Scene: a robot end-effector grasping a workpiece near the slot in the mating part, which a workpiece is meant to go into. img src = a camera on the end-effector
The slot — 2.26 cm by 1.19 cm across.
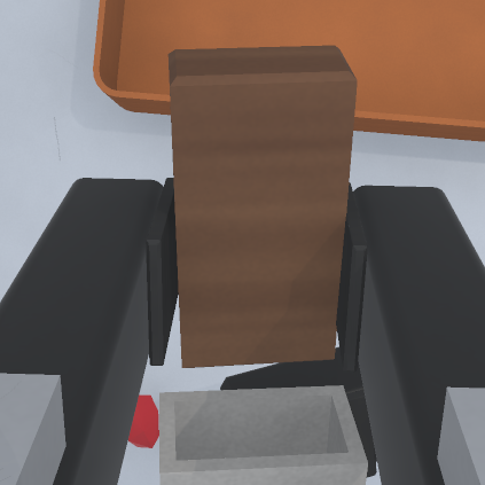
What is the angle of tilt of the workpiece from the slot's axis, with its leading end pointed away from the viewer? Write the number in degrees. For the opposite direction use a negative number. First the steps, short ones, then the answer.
If it were straight, the workpiece would be seen about 55° from end-on
It's seen about 50° from end-on
Its tail end leans 55 - 50 = 5° toward the viewer, so its leading end points away from the viewer
Answer: 5
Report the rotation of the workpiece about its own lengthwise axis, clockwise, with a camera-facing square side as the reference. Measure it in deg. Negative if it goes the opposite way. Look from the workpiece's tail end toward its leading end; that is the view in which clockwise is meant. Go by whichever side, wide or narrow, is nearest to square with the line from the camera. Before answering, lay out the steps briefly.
Across its leading end, its midline runs from [186, 347] to [321, 340]
Square to the camera, that would run from [187, 342] to [322, 345]
So it's rolled about 7° anticlockwise
Answer: -7
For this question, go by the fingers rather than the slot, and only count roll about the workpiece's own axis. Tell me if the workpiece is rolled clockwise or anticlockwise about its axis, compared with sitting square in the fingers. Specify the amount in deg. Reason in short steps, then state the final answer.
Across its leading end, its midline runs from [186, 347] to [321, 340]
Square in the fingers, that would run from [187, 342] to [322, 345]
So it's rolled about 7° anticlockwise
Answer: Anticlockwise, 7 deg
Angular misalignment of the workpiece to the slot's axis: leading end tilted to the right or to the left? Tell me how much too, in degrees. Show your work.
Leading end at [254, 344]
30 mm back along its center line: [257, 153]
If it were straight, that would be at [261, 145]
The difference has a component of 3.6 px to the left
At about 8.09 px/mm, that's 3.6 / 8.09 = 0.4 mm
Its tail end leans asin(0.4 / 30) = 1° that way, so its leading end points to the right
Answer: Right, 1 deg
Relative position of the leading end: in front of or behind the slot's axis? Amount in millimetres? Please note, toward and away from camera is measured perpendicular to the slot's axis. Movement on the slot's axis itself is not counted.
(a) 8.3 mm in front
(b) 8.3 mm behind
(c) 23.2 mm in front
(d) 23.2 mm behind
b
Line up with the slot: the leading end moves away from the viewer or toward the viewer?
Toward
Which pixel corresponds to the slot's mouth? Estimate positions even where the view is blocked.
[258, 425]
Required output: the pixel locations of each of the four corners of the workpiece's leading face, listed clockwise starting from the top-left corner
[185, 328], [316, 321], [327, 360], [187, 368]
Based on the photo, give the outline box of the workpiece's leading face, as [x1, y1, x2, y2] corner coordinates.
[185, 321, 327, 368]
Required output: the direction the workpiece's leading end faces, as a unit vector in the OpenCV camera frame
[0.00, 0.85, 0.52]
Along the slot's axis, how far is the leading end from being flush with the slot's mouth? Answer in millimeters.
7.6 mm
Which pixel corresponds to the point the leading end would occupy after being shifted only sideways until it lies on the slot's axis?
[260, 380]
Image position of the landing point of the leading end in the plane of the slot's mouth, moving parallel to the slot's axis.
[253, 387]
